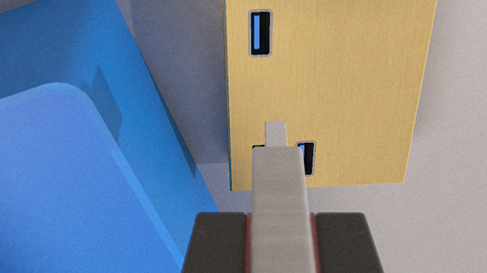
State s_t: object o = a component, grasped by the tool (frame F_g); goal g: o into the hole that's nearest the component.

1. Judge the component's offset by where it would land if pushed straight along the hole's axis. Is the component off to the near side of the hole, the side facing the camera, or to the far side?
far
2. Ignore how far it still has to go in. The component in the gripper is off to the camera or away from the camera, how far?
Away from the camera, 3.7 mm.
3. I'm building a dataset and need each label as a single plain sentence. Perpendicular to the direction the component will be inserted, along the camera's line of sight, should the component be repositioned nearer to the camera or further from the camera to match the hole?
It should be repositioned nearer to the camera.
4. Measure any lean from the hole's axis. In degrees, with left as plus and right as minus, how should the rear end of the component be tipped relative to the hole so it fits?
-4°
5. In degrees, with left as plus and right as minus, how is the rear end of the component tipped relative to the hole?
+4°
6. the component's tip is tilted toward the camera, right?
no
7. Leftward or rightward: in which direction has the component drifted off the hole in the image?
Leftward
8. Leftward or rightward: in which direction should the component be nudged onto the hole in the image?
Rightward
